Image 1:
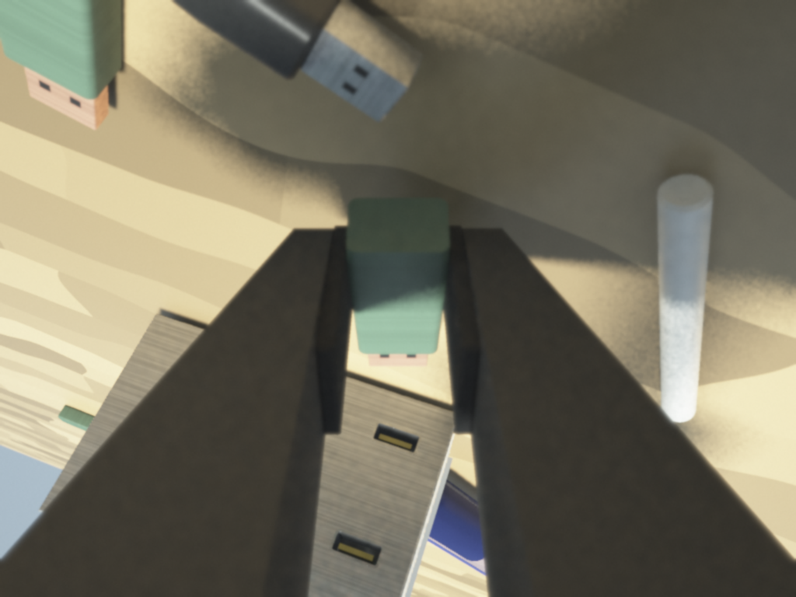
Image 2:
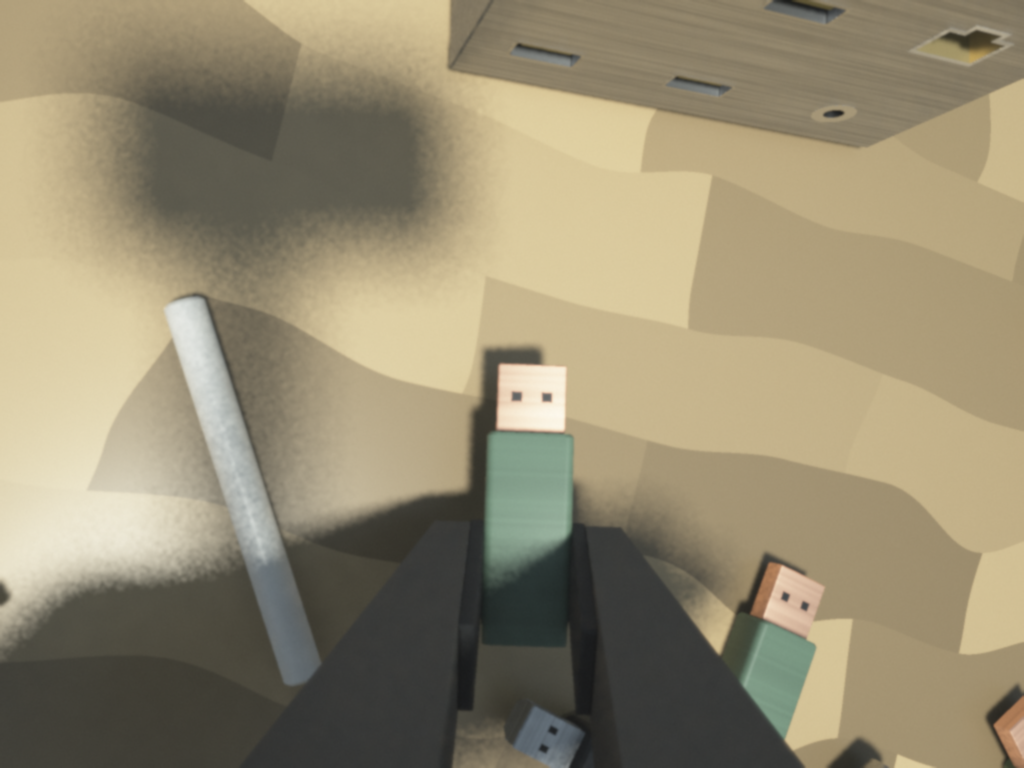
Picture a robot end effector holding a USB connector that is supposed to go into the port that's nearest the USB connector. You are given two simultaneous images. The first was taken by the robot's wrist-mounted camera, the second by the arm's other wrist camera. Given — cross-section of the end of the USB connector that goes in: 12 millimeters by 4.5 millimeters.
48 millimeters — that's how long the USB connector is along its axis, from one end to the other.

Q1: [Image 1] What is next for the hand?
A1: Roll the USB connector 19 degrees clockwise, as seen from its rear end. Then guide it straight in.
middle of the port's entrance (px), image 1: (396, 437)
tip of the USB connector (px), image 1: (397, 356)
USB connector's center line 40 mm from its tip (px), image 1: (397, 253)
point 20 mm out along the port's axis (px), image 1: (396, 414)
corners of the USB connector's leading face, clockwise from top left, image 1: (369, 346), (426, 346), (427, 366), (368, 366)
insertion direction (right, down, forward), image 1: [-0.01, 0.48, 0.88]
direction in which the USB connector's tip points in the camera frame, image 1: [0.00, 0.47, 0.88]
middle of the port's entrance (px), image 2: (545, 55)
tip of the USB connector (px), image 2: (532, 365)
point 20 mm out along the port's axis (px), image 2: (541, 162)
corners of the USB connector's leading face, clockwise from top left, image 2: (498, 363), (567, 365), (565, 368), (499, 366)
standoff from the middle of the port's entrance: 57 mm
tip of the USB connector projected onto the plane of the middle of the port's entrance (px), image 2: (545, 55)
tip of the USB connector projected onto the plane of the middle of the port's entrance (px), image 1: (396, 437)
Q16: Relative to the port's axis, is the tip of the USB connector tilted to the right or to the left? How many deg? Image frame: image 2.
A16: 0 degrees
